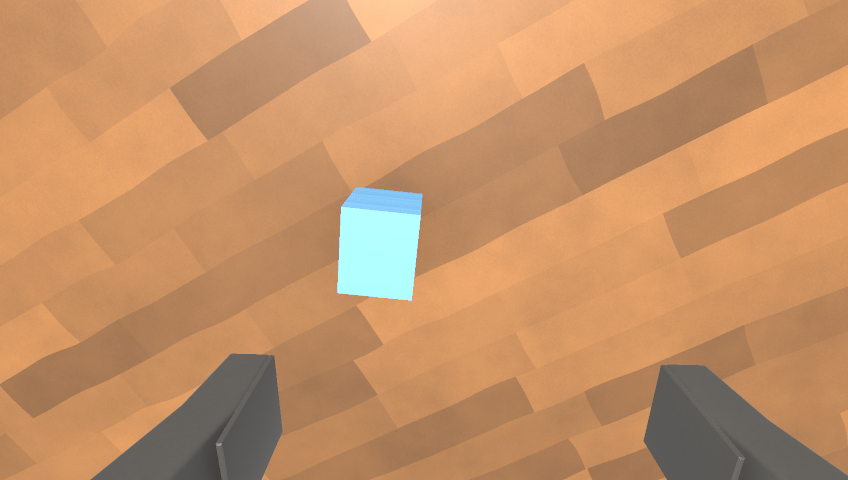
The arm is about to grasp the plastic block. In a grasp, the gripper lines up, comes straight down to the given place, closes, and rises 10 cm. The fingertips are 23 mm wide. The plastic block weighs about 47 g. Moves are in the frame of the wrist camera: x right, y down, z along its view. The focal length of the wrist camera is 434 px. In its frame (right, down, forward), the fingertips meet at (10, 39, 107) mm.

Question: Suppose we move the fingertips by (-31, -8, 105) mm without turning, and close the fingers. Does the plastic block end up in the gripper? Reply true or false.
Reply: false

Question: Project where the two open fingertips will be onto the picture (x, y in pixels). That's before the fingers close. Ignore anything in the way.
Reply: (287, 302) and (475, 306)

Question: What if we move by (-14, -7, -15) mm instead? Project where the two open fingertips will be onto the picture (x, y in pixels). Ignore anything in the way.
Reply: (190, 386) and (625, 397)

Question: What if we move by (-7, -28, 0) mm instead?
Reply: (250, 280) and (624, 289)

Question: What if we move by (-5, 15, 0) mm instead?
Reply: (257, 455) and (629, 465)

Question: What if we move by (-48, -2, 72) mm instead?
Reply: (221, 328) and (443, 333)
